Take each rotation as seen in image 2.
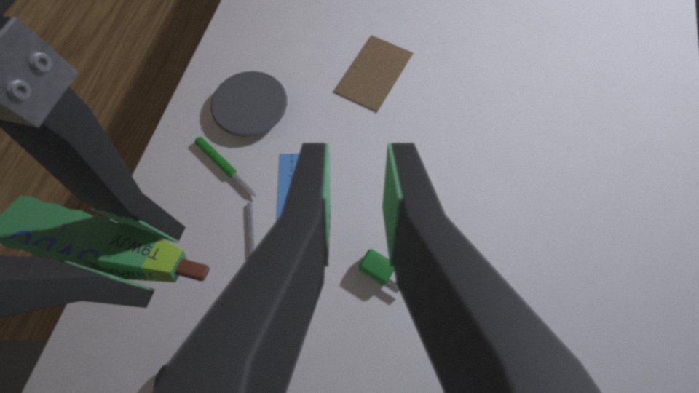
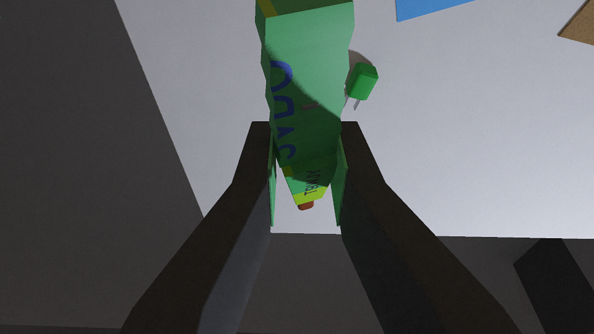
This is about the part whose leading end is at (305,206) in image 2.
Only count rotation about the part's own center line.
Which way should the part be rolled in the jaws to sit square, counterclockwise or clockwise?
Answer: Clockwise

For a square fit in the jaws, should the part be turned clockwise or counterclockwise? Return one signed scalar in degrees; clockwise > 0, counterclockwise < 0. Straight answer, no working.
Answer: +16.6
